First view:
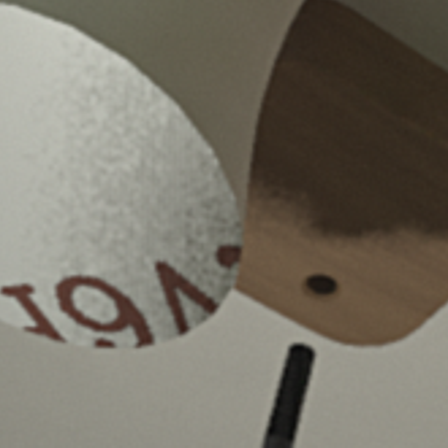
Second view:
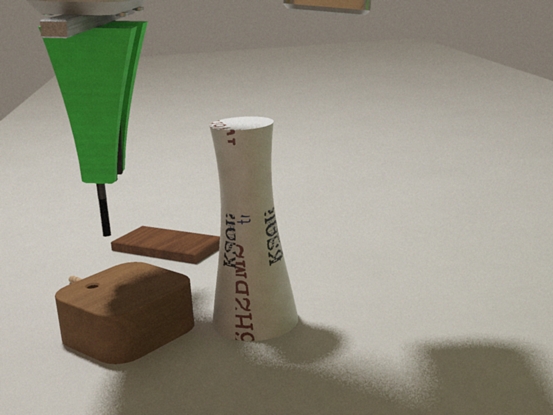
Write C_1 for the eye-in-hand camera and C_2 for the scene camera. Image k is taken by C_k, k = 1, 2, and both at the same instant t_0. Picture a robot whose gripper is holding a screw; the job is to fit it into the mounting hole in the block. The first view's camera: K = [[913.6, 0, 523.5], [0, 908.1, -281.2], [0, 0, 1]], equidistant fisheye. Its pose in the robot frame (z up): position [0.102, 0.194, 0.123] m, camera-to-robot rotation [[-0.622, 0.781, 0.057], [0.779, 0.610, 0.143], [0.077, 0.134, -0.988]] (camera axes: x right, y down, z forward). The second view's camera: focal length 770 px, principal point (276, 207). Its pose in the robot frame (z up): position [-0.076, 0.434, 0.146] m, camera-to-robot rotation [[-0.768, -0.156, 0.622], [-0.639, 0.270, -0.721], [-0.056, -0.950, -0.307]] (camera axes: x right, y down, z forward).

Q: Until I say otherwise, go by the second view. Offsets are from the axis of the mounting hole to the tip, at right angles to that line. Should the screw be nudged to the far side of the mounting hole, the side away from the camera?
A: Yes
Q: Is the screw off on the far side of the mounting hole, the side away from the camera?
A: No
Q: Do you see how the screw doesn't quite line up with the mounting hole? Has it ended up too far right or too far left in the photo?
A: It's ended up too far right.
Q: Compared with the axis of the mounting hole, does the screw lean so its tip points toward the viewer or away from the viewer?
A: toward
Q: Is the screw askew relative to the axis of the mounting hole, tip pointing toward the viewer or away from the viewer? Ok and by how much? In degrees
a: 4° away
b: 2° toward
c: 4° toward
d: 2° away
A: c
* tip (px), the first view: (302, 350)
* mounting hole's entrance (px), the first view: (321, 287)
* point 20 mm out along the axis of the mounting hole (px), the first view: (307, 374)
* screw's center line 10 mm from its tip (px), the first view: (288, 403)
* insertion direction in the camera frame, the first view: [-0.08, -0.13, 0.99]
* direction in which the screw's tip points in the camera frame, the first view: [-0.01, -0.15, 0.99]
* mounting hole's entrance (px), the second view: (92, 285)
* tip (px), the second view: (107, 235)
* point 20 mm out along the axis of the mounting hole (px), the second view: (86, 244)
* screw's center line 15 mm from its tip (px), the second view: (102, 203)
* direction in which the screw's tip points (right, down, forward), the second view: [0.07, 0.97, 0.24]
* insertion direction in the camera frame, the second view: [0.06, 0.95, 0.31]
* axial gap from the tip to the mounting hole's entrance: 24 mm
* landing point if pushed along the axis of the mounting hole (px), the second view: (113, 285)
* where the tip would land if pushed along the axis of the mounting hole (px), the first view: (320, 244)
